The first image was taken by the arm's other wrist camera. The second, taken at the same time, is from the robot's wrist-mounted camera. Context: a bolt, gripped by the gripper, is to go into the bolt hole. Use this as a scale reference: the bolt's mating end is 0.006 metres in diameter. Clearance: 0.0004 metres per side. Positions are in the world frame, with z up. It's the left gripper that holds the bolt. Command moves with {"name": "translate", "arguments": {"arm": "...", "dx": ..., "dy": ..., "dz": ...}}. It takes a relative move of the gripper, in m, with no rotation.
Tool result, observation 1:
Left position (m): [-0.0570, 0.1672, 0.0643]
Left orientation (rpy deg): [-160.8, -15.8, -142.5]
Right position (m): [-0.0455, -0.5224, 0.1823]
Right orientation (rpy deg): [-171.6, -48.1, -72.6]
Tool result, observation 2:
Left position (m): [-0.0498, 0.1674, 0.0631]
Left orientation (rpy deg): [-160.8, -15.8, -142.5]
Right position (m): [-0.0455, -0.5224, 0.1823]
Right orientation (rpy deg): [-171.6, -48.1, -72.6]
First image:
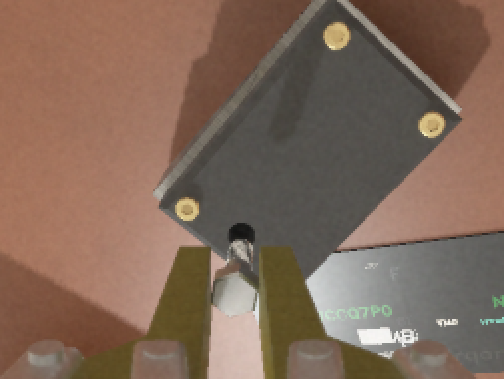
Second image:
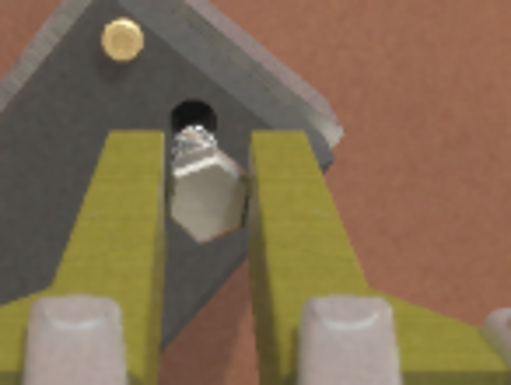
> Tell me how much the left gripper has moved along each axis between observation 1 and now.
[0.0072, 0.0002, -0.0012]
